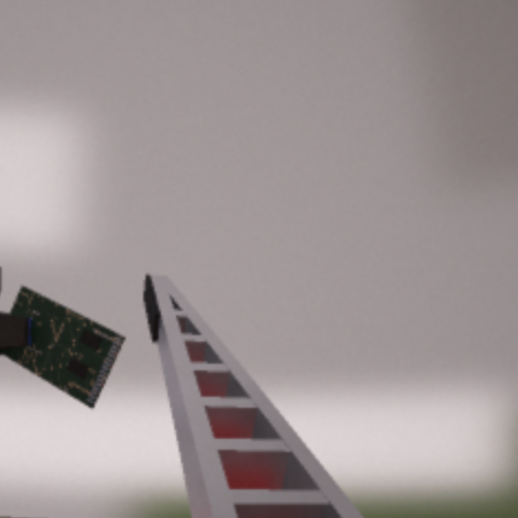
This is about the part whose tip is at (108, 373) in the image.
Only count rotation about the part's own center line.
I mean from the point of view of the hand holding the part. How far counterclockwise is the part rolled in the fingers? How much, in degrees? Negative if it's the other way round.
+7
